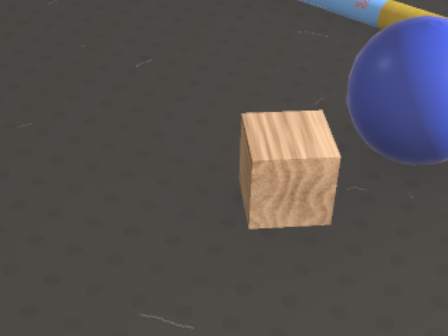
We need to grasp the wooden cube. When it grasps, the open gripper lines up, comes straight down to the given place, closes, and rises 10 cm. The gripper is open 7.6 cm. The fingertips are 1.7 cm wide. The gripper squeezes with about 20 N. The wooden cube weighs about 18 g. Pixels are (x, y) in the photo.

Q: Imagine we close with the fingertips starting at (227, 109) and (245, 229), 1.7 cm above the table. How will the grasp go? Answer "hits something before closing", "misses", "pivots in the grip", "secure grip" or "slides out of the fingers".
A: secure grip
